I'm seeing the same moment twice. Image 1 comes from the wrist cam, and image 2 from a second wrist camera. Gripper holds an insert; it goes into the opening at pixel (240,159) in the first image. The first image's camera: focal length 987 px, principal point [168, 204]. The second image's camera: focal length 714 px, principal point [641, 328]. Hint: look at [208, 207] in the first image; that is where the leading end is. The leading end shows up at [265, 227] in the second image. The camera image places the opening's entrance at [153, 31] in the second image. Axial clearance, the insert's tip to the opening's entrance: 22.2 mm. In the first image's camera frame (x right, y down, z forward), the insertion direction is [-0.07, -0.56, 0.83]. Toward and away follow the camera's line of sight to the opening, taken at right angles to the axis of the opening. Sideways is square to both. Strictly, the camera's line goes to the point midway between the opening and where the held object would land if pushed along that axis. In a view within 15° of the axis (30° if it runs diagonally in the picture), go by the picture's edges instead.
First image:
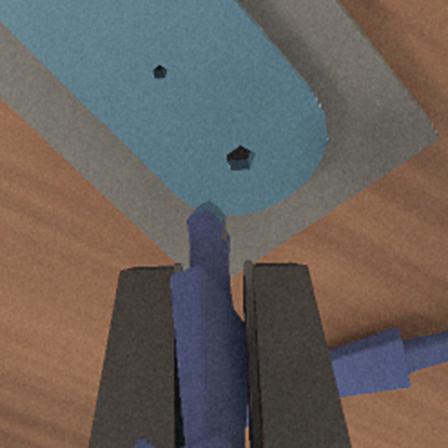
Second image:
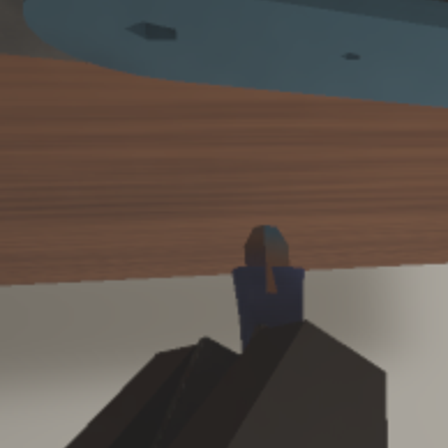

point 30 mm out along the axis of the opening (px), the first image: [268, 272]
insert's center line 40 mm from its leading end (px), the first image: [214, 438]
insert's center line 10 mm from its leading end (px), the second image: [271, 312]
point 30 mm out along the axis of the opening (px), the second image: [173, 299]
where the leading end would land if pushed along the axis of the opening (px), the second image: [251, 36]
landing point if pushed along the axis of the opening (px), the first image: [194, 128]
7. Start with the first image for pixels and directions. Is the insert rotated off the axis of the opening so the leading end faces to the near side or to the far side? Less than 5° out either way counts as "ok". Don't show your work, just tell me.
ok
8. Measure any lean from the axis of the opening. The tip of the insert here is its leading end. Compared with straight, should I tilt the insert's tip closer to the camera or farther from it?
Farther from the camera.
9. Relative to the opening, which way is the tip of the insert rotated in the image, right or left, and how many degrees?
Right, 6 degrees
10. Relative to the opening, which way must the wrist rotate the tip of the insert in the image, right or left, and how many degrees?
Left, 6 degrees
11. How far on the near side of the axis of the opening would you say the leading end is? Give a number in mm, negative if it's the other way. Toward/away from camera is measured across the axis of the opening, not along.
7.4
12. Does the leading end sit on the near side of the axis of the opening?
yes
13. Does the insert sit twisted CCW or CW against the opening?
It sits twisted 9° CW.
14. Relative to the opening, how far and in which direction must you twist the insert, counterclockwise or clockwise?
Twist it 9° counterclockwise.
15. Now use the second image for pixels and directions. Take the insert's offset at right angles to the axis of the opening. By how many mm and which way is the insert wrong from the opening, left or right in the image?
9.5 mm right
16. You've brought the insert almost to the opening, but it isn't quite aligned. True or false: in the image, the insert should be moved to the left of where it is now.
True
